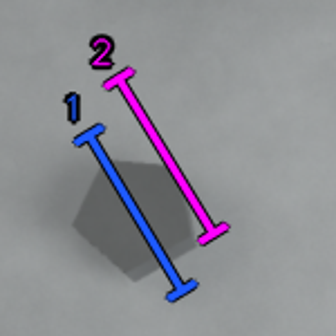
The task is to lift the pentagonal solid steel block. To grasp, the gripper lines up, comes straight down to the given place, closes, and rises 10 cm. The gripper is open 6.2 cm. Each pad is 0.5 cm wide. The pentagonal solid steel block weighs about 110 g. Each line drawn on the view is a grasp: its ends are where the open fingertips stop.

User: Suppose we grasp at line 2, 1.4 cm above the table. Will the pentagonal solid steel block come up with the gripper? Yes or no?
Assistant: No
